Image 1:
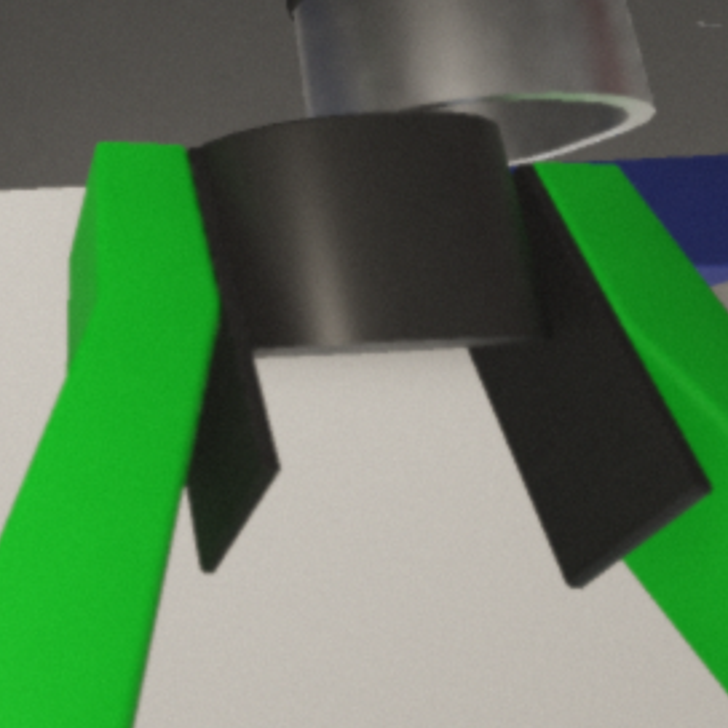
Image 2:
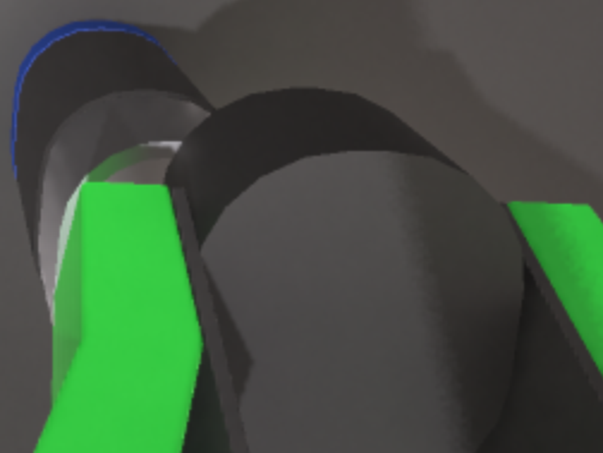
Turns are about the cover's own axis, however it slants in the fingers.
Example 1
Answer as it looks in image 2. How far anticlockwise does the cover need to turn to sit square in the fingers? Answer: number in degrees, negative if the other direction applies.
-4
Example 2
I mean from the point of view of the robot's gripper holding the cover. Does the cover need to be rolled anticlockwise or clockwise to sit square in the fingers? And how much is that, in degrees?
4° clockwise
